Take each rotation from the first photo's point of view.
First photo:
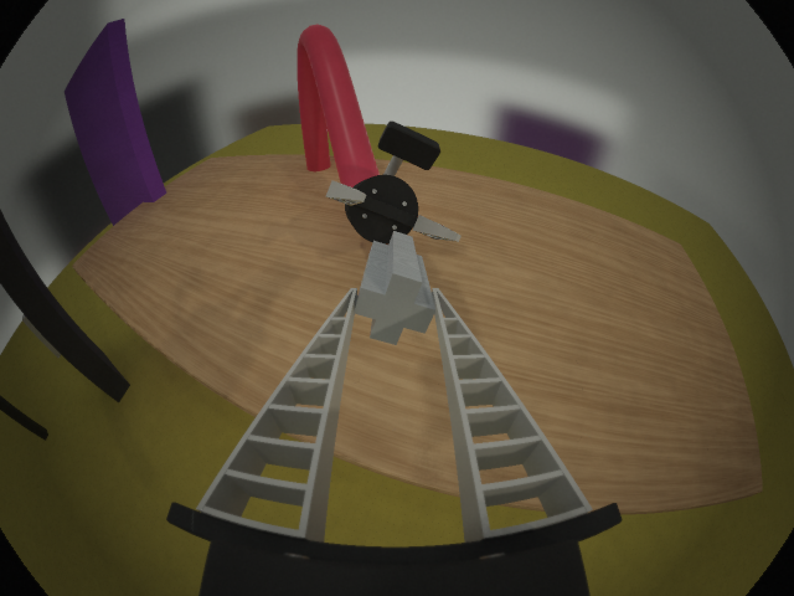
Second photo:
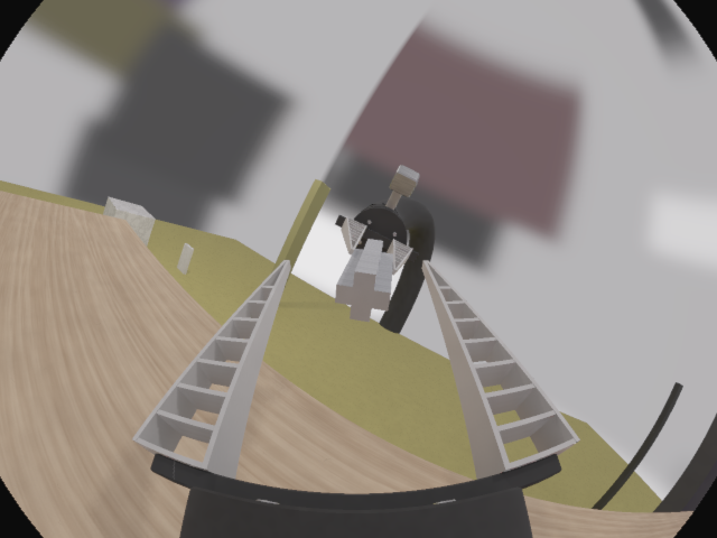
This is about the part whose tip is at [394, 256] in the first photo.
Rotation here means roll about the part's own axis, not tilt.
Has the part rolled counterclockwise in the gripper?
no
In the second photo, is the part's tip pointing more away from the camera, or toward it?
toward
